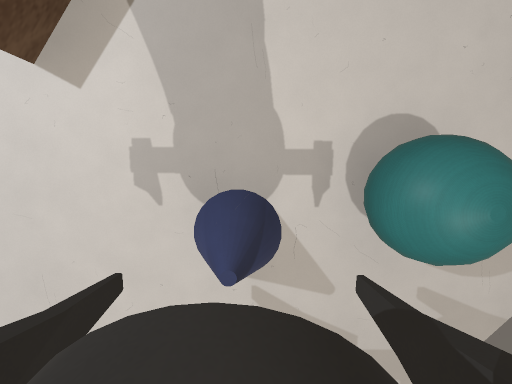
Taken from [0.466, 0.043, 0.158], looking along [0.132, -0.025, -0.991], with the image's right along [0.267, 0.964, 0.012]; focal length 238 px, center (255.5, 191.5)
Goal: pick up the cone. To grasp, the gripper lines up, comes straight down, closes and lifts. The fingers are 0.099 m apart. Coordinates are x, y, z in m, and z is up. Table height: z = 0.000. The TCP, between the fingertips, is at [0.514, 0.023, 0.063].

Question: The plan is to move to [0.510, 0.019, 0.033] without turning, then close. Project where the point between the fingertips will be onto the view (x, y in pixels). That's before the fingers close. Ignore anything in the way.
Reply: [232, 250]

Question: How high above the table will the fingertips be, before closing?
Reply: 0.033 m

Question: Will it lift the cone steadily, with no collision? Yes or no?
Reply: Yes

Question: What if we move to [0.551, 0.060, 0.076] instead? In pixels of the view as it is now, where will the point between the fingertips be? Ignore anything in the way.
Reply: [354, 363]

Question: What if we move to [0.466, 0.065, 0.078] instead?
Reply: [318, 142]

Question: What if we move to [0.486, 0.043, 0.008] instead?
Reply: [261, 189]

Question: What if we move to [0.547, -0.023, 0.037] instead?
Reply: [179, 333]

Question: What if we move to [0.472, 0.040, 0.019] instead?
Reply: [252, 171]

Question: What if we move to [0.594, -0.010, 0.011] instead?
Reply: [230, 361]

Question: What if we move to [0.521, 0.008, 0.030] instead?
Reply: [221, 271]
